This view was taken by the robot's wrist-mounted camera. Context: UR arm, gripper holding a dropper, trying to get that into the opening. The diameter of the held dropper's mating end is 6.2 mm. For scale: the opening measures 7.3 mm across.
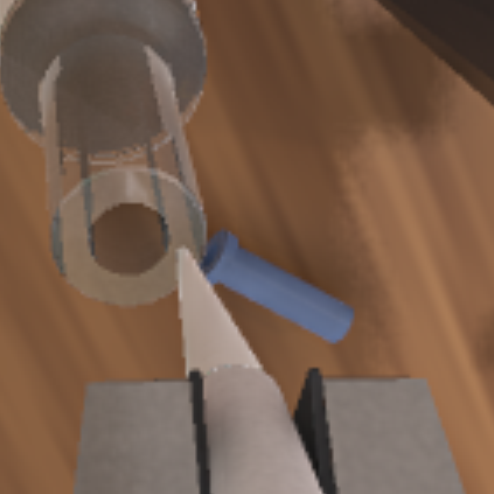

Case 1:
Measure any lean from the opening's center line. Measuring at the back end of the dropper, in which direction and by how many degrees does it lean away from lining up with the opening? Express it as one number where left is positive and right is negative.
-2°
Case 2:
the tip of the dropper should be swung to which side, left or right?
right
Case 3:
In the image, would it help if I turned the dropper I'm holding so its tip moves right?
Yes
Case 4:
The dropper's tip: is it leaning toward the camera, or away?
away
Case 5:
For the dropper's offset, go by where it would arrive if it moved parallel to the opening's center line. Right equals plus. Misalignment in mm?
4.4 mm
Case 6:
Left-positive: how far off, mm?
-4.4 mm
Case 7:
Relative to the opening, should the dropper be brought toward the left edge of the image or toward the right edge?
It should be brought toward the left edge.
